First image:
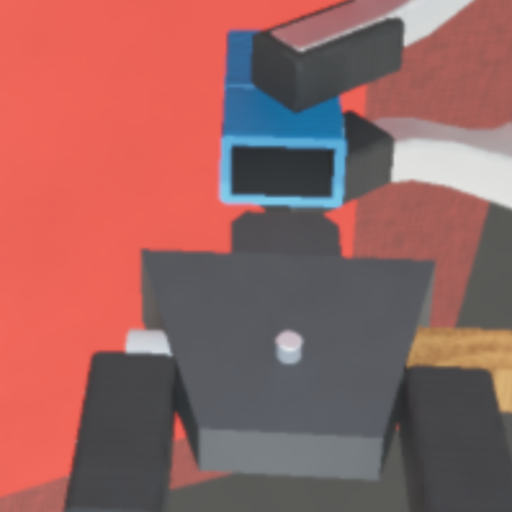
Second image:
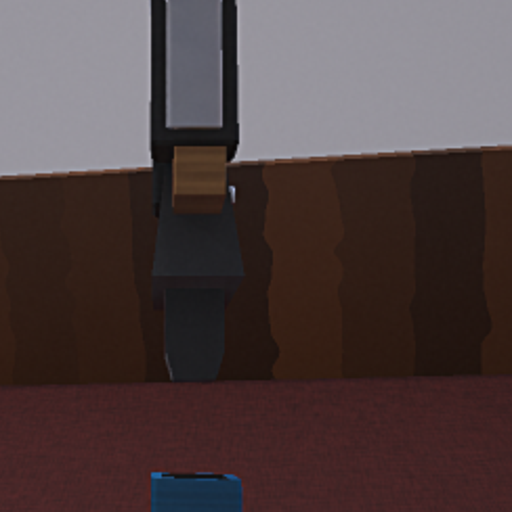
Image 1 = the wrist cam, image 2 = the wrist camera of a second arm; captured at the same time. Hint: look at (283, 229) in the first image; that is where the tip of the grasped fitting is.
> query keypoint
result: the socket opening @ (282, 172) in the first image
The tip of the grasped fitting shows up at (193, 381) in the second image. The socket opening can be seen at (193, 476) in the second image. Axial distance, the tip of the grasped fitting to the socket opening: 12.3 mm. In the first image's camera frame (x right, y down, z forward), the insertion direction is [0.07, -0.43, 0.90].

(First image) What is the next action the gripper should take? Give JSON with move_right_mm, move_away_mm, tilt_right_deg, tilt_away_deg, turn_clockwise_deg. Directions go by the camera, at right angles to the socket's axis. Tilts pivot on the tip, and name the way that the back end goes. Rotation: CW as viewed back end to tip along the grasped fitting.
{"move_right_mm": 0.0, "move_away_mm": 0.0, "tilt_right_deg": 0, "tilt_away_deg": 0, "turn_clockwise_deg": 0}
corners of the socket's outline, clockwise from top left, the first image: (230, 144), (335, 148), (332, 198), (230, 195)
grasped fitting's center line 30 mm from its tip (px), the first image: (288, 413)
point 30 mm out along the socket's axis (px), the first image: (286, 329)
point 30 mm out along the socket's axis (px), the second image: (192, 250)
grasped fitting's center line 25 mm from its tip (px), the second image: (192, 199)
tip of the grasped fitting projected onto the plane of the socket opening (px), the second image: (193, 476)
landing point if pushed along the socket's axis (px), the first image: (282, 172)
